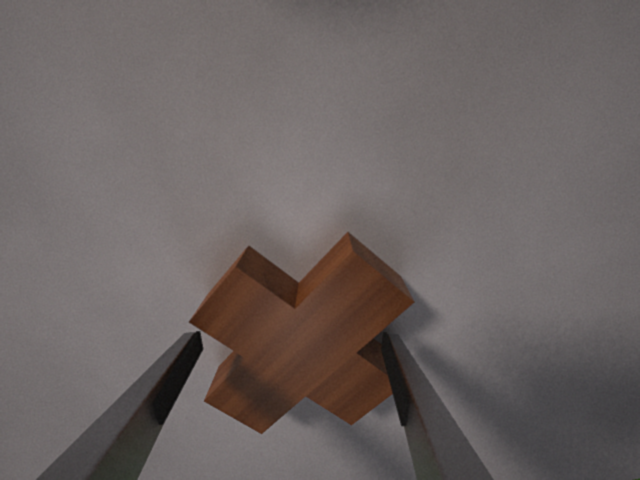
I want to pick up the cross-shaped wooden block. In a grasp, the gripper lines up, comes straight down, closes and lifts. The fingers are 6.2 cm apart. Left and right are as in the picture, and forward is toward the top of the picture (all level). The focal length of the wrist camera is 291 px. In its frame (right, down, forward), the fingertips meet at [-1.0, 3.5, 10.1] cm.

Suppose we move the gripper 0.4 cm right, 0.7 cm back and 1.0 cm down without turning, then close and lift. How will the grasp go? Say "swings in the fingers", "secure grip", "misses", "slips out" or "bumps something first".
secure grip
